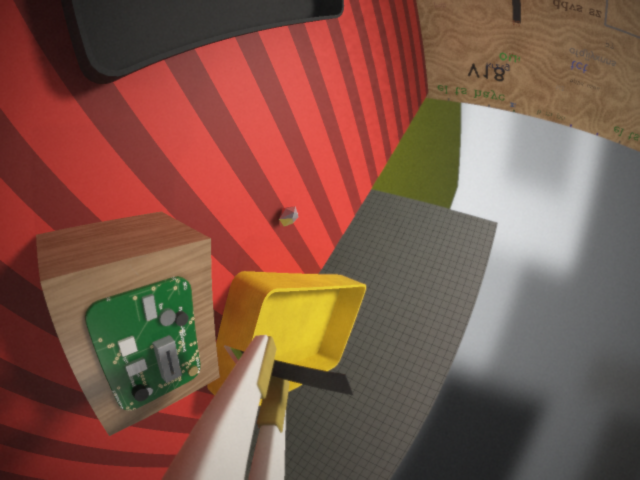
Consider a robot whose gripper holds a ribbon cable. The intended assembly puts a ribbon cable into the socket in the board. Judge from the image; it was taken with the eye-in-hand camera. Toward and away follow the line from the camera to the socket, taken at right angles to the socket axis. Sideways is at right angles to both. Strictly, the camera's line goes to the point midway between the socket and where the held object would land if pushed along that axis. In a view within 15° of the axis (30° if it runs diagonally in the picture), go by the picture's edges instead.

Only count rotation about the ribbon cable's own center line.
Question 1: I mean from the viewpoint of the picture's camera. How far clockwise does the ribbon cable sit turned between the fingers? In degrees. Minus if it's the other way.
-10
